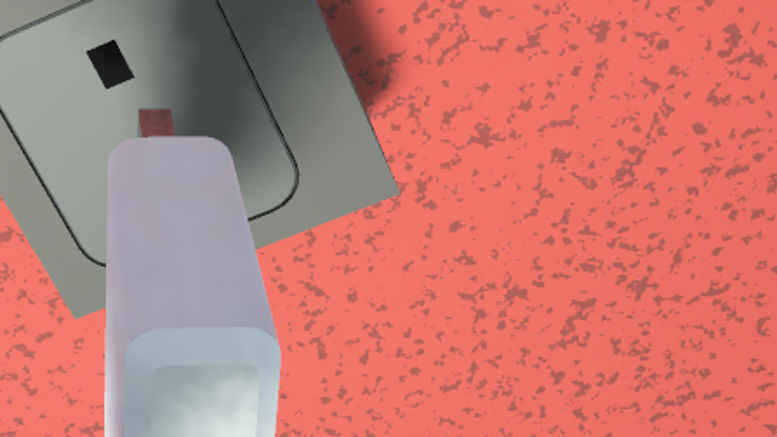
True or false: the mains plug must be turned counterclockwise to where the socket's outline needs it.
True
